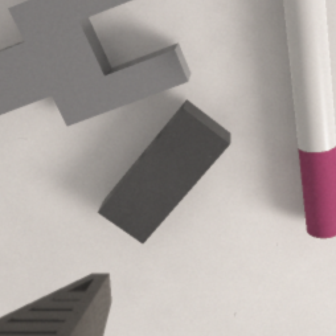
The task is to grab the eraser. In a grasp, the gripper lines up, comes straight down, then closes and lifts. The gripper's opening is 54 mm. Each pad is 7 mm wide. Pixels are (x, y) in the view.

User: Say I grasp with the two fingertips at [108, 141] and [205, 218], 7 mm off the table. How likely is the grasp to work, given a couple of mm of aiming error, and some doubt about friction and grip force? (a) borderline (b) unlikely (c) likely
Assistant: c
